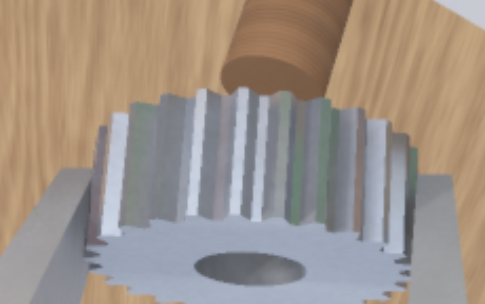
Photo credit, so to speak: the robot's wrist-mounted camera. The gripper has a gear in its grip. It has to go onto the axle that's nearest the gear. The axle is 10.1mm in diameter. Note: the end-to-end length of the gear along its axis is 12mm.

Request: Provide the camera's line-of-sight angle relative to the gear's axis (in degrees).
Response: 68.7

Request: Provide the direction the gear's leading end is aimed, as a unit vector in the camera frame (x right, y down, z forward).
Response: [0.02, -0.92, 0.38]

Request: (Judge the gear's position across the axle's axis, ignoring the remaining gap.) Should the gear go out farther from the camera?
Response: No

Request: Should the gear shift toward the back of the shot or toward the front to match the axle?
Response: Toward the front

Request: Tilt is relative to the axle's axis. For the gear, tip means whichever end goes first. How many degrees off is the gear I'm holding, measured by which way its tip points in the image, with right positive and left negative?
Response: -12.9°

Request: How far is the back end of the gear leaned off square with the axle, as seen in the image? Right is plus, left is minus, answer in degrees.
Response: 12.9°

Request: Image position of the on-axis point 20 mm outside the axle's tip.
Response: x=213, y=269

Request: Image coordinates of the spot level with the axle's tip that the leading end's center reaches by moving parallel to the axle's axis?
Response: x=270, y=116

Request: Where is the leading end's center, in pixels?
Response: x=258, y=152

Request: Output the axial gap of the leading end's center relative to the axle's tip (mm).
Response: 4.3

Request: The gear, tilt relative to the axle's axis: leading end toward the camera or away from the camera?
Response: Toward

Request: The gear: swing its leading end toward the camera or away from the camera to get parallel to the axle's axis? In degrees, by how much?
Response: 9.1° away

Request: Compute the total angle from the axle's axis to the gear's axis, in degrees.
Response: 15.7
